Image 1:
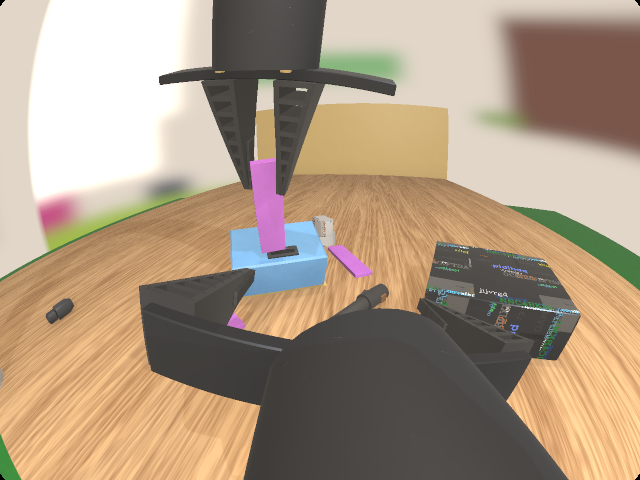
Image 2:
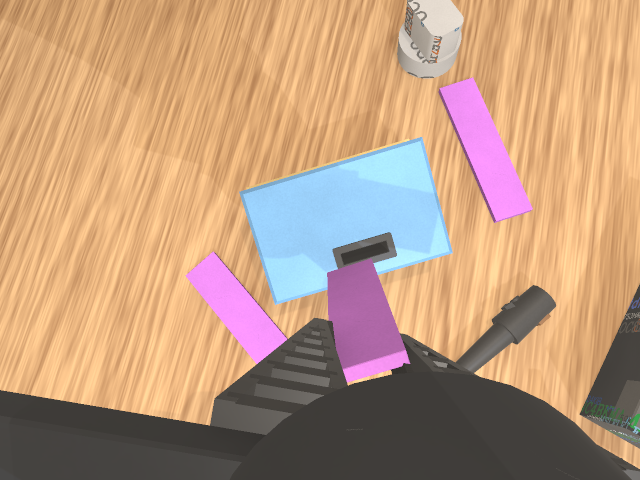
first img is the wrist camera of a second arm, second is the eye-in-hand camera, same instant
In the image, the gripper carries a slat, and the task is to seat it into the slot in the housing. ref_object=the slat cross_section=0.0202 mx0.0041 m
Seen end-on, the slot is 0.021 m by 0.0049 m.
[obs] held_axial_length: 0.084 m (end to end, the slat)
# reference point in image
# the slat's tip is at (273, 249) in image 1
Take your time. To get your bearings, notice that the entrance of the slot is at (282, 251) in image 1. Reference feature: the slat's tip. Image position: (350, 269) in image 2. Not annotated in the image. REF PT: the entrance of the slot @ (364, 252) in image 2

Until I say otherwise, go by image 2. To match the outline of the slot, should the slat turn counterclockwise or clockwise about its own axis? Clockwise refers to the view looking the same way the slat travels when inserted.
Clockwise

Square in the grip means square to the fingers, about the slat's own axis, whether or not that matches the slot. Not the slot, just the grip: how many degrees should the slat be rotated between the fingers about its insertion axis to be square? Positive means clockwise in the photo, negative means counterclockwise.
30°

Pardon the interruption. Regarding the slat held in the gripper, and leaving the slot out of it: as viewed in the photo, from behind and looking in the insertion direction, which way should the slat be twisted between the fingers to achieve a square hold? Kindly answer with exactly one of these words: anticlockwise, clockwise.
clockwise

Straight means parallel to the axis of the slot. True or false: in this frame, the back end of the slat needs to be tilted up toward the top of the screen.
True

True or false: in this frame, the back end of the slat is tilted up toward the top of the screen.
False

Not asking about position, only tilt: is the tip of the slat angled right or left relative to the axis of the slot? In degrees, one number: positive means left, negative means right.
0

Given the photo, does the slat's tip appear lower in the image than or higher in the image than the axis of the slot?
Lower

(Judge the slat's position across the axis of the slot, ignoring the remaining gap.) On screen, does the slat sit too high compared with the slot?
No

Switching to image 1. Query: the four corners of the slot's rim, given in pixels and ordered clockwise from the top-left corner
(270, 251), (293, 247), (294, 251), (271, 254)

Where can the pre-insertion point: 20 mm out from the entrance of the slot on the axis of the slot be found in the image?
(282, 233)

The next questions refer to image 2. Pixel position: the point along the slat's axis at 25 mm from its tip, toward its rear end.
(354, 289)

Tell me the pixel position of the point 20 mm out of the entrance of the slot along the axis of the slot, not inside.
(369, 260)

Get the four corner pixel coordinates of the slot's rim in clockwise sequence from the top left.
(340, 254), (385, 240), (388, 251), (344, 264)

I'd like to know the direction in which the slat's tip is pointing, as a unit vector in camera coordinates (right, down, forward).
[0.01, -0.24, 0.97]

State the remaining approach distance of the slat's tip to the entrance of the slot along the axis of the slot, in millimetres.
7.3 mm

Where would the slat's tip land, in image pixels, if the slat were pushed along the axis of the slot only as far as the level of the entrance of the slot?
(349, 266)

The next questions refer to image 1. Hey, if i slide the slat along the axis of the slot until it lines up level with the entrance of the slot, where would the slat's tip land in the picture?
(273, 255)

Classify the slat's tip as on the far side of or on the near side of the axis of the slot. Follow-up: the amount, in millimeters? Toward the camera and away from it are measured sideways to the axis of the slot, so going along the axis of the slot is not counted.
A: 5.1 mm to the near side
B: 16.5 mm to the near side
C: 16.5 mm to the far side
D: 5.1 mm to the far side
A
